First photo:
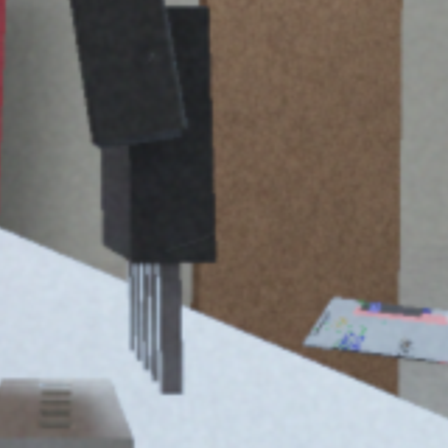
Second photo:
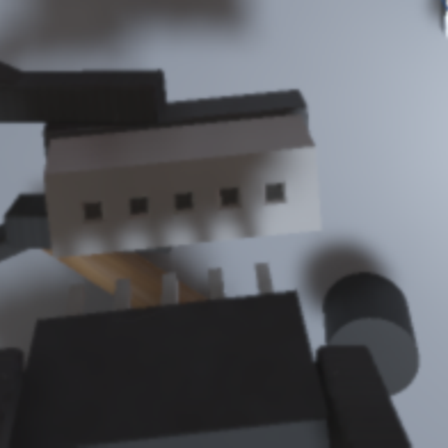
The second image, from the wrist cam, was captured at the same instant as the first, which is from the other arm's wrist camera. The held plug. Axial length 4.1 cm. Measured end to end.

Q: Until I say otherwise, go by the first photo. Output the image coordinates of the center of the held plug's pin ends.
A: (152, 368)

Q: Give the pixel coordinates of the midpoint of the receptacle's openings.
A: (55, 402)

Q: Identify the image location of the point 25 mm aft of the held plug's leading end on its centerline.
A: (149, 158)

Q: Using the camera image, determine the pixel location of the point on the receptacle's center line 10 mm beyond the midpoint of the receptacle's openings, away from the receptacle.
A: (55, 317)

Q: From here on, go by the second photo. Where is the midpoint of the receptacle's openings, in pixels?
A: (183, 202)

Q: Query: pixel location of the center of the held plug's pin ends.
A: (169, 279)

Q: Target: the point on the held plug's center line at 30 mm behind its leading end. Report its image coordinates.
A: (170, 405)

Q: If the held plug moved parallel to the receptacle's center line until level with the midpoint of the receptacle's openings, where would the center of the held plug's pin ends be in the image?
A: (168, 266)

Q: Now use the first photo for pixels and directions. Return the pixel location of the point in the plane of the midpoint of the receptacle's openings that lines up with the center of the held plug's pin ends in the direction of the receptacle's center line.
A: (153, 407)

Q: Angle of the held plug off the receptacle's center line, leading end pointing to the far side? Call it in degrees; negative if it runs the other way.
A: 2.0

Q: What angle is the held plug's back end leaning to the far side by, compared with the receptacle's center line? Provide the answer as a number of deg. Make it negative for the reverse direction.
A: -2.0

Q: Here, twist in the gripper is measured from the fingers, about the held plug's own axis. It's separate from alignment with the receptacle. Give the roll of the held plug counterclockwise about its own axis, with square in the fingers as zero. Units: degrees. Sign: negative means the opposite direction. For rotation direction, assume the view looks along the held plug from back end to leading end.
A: 6.5

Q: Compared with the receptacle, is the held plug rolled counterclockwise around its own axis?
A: yes

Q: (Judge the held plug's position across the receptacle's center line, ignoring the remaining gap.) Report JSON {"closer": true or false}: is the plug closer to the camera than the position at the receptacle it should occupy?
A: {"closer": true}

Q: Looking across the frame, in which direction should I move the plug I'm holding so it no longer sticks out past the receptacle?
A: To the left.

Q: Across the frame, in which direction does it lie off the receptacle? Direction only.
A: right
